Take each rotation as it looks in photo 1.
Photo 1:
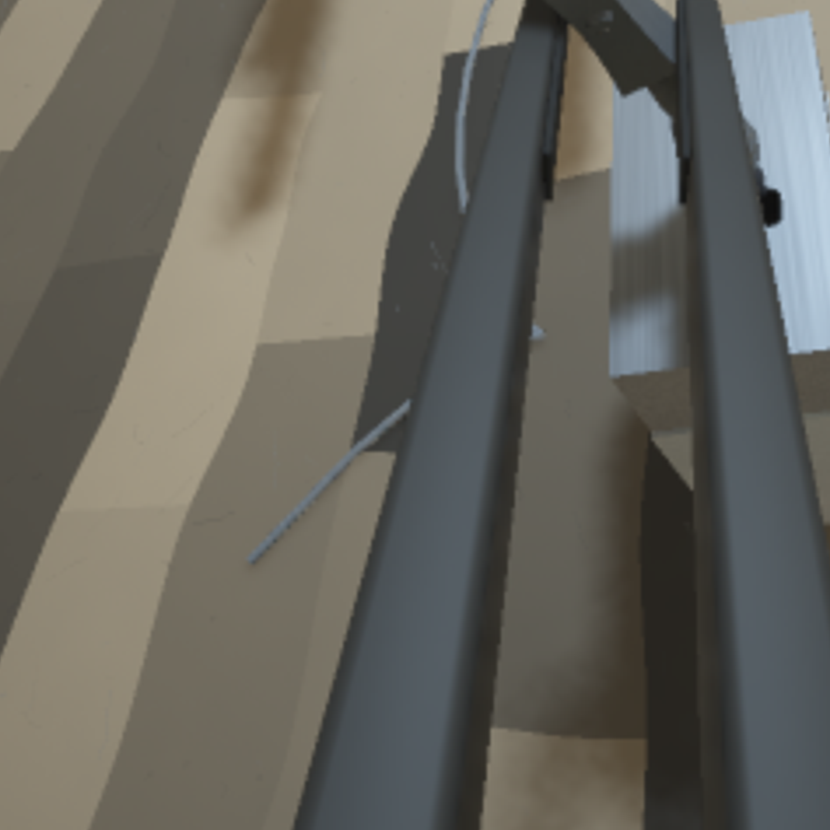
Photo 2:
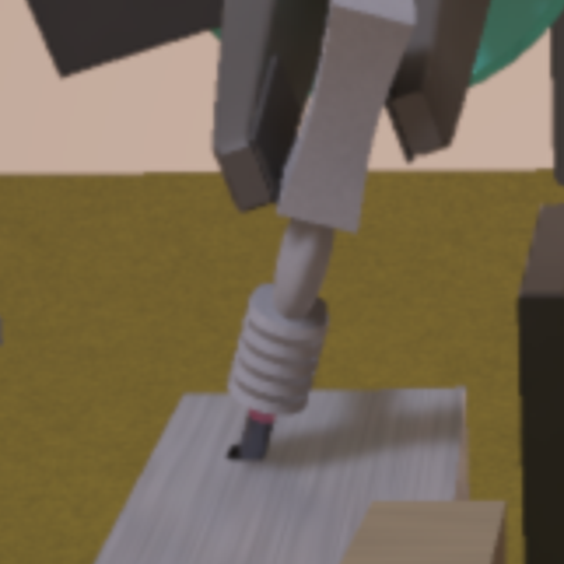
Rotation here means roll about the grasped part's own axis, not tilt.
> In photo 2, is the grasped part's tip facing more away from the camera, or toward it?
away
